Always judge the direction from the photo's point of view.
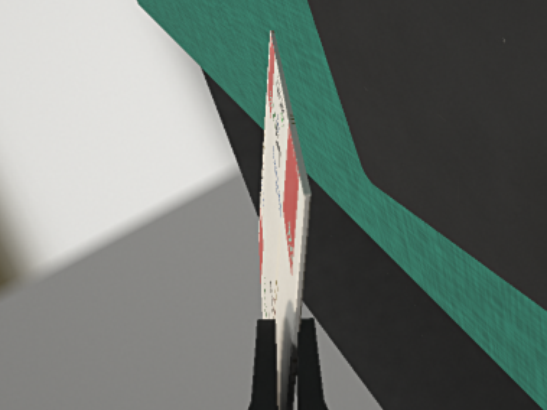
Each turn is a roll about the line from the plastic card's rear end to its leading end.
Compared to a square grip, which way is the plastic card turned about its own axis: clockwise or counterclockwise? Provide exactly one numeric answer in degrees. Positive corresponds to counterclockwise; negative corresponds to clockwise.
-5
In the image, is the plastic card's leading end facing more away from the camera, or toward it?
away
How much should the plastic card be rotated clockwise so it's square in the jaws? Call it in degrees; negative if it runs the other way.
-5
